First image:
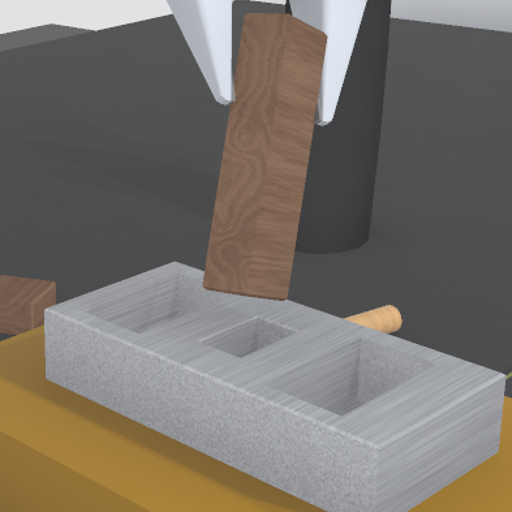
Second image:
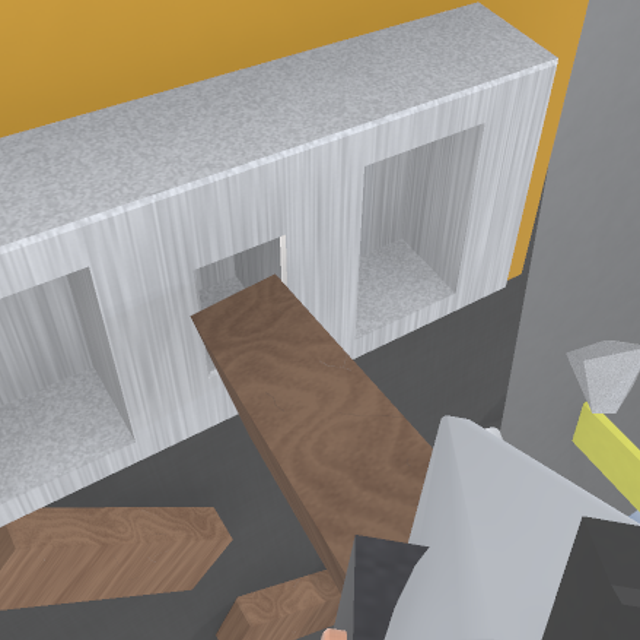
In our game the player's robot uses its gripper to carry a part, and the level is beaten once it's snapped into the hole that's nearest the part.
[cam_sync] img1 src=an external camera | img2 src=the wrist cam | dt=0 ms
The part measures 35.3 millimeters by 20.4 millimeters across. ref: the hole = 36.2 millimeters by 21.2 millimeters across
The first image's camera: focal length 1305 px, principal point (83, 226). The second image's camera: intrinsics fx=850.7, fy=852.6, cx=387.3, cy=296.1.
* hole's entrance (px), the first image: (249, 335)
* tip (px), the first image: (244, 295)
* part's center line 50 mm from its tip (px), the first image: (263, 174)
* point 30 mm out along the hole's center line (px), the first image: (251, 266)
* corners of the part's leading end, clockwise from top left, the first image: (205, 289), (244, 294), (282, 301), (245, 296)
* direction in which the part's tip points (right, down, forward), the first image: [-0.16, 0.99, -0.02]
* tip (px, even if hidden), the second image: (260, 355)
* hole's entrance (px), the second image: (245, 309)
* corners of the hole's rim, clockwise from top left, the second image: (197, 272), (281, 239), (285, 341), (211, 374)
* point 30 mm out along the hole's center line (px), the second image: (308, 394)
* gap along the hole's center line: 15.9 mm
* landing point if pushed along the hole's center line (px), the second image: (228, 311)
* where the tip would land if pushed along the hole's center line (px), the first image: (243, 331)
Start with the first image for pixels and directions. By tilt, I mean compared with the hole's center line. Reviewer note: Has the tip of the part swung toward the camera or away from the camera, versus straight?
The tip has swung 21° toward the camera.
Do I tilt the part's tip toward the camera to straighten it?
No.
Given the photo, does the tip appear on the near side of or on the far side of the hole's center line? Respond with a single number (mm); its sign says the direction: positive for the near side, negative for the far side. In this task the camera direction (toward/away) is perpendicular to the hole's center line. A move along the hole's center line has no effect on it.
-4.2
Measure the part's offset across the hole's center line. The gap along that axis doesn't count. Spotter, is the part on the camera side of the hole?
No
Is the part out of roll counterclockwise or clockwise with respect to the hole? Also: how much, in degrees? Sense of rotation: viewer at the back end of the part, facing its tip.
counterclockwise, 10 deg
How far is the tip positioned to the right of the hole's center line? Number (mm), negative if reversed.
-2.2
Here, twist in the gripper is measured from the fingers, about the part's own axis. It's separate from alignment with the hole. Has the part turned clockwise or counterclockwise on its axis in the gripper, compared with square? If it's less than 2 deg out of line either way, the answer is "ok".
counterclockwise
